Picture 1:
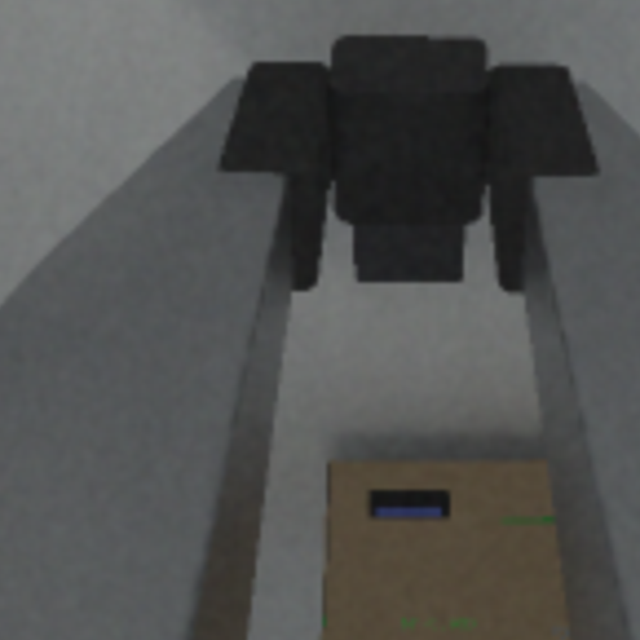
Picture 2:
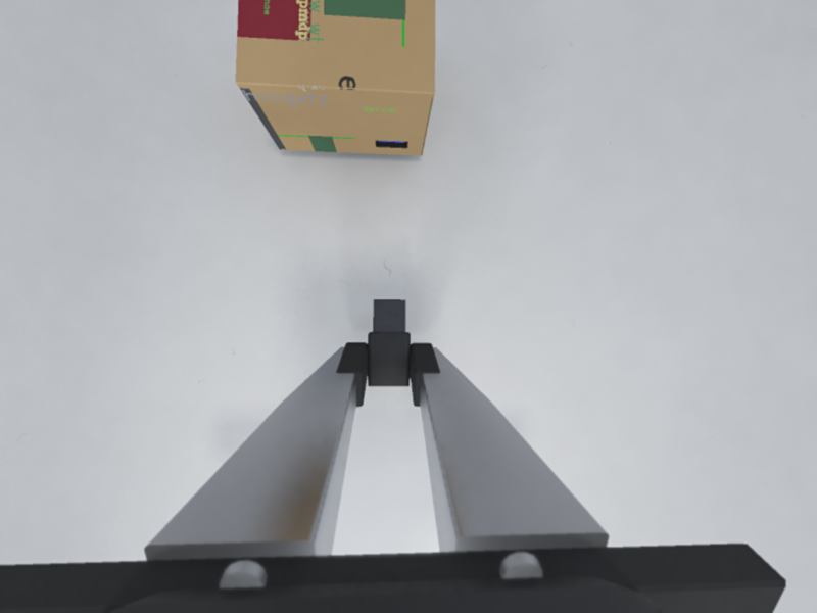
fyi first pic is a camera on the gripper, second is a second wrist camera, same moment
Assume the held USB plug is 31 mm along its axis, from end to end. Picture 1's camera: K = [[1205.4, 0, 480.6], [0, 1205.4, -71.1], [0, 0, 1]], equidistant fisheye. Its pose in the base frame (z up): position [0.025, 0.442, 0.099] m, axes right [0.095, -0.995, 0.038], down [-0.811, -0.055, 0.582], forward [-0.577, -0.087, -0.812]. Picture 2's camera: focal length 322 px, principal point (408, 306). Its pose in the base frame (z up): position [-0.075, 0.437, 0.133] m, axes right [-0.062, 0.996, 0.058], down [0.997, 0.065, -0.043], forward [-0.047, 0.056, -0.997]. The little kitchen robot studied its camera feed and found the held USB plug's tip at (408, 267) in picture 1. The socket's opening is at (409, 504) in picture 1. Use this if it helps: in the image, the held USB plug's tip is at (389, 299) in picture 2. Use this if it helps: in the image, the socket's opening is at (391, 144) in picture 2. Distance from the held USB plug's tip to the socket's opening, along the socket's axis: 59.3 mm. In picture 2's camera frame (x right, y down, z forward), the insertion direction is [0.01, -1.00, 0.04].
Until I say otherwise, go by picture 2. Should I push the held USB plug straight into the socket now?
Yes. It's lined up and straight, so push it straight in.
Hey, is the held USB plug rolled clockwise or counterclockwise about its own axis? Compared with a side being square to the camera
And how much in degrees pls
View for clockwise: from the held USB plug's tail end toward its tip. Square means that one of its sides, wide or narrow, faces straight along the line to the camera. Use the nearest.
0°
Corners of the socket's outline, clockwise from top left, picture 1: (368, 490), (450, 490), (451, 518), (367, 518)
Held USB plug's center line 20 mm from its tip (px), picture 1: (408, 145)
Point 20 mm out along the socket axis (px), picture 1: (409, 439)
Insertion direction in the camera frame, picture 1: [-0.04, 0.81, 0.58]
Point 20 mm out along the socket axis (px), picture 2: (391, 196)
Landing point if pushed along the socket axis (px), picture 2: (391, 144)
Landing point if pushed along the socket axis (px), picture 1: (409, 505)
